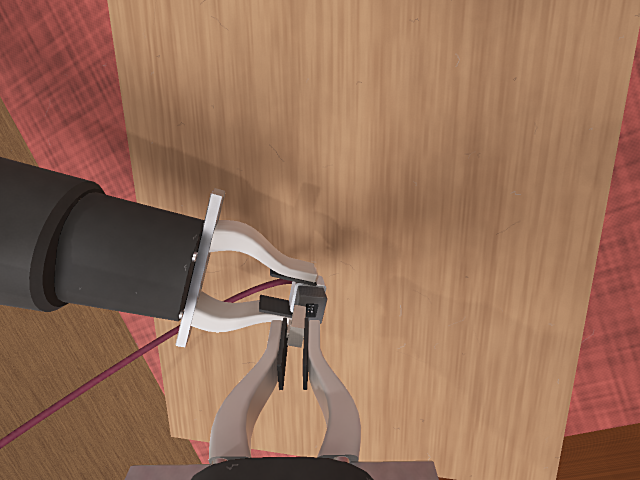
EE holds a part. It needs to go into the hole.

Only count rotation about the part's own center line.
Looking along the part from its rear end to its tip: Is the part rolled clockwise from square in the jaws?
Yes
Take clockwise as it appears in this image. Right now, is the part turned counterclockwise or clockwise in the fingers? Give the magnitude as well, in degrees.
Clockwise, 11°
